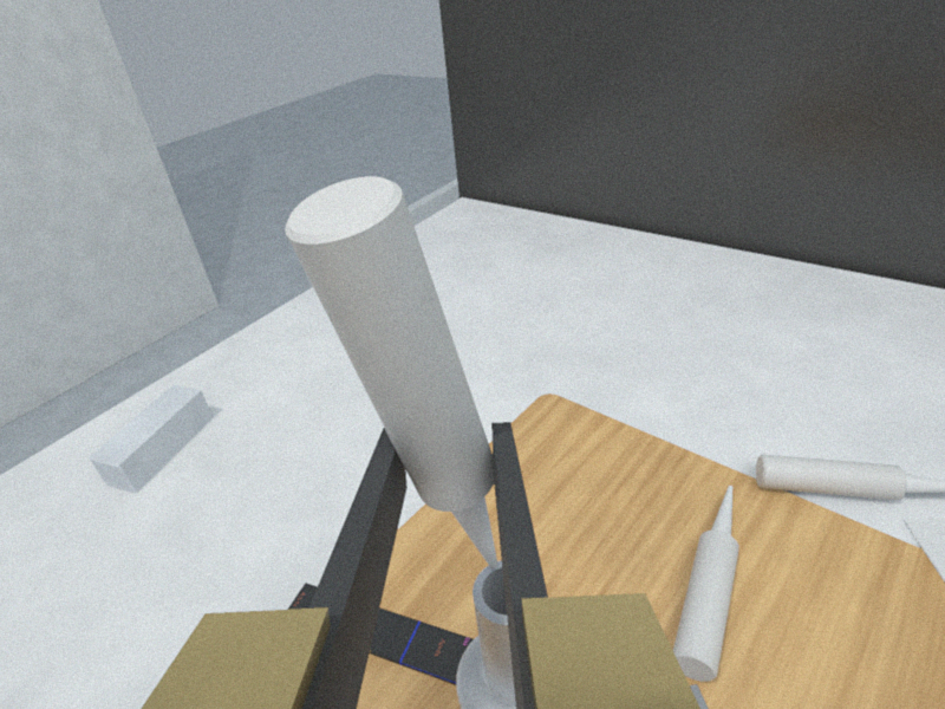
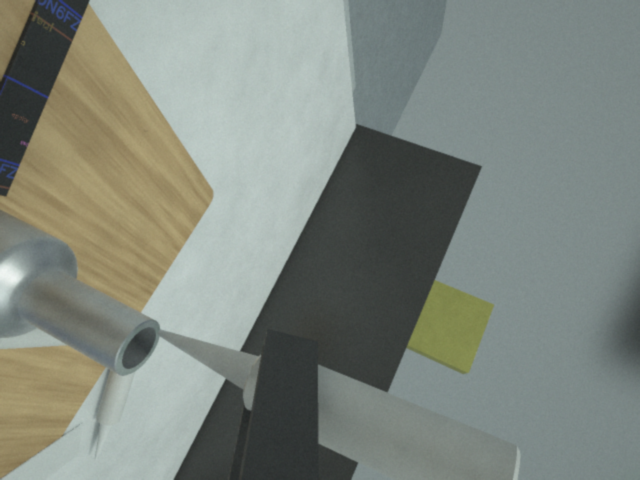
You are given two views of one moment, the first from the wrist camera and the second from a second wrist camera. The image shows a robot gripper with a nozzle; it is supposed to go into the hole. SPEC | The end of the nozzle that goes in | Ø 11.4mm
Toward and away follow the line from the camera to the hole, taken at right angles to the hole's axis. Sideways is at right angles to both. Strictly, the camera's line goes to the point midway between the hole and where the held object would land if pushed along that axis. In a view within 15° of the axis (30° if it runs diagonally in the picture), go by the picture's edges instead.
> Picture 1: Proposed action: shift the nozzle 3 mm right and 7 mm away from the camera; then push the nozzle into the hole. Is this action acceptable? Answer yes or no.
No. That move goes the wrong way. Swing the nozzle's back end 9 degrees right and 5 degrees away from the camera, pivoting on its tip. Shift the nozzle 3 mm right and 7 mm toward the camera. Then push it straight in.
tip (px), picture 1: [494, 565]
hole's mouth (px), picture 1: [508, 590]
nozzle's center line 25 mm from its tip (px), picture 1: [473, 516]
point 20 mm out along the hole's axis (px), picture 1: [504, 545]
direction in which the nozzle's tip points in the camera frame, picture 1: [0.24, 0.72, 0.65]
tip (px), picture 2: [160, 332]
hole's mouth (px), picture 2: [139, 347]
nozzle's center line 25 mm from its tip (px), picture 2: [218, 358]
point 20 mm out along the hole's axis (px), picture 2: [189, 374]
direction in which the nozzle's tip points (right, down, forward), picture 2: [-0.89, -0.26, 0.37]
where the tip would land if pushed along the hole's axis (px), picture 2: [155, 330]
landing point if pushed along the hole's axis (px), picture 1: [494, 569]

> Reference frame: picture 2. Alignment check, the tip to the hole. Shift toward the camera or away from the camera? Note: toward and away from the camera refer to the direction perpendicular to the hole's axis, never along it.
toward

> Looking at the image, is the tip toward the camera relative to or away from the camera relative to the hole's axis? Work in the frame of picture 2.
away
